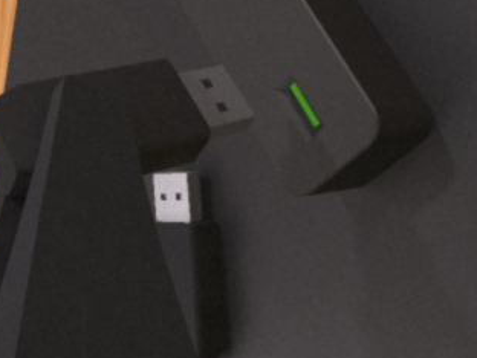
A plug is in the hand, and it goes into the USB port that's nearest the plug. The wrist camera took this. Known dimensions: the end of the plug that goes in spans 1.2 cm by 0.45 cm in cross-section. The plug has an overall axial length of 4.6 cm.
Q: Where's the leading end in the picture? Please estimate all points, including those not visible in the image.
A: (234, 97)
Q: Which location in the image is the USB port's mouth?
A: (299, 107)
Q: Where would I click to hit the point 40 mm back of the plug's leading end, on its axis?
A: (33, 141)
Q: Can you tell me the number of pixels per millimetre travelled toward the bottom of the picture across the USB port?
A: 5.2
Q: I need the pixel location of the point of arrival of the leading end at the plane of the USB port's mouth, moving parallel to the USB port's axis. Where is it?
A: (294, 95)
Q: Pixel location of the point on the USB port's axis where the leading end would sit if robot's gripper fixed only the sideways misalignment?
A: (239, 110)
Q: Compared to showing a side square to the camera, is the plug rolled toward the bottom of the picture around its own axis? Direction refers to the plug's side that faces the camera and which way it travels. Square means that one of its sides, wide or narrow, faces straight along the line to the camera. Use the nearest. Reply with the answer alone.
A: no
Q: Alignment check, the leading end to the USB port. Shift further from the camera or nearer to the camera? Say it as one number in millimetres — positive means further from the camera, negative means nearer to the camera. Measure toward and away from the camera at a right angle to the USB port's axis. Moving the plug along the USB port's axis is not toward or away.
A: -1.0
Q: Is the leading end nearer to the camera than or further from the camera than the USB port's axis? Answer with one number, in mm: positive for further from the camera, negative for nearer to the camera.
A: +1.0
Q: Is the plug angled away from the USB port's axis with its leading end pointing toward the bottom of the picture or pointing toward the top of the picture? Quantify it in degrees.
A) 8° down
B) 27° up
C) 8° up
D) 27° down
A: C
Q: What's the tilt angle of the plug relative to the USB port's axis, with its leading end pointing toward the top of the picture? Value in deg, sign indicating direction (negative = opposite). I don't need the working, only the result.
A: +8
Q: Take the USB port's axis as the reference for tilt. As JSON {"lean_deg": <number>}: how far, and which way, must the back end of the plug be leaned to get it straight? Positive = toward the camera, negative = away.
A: {"lean_deg": 9}
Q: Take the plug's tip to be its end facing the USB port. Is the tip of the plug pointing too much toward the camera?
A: Yes
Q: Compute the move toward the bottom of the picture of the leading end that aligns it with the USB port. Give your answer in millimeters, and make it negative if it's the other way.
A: +2.3
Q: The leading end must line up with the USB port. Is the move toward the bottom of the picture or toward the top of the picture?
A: down
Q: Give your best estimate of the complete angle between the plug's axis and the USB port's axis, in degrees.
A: 13°
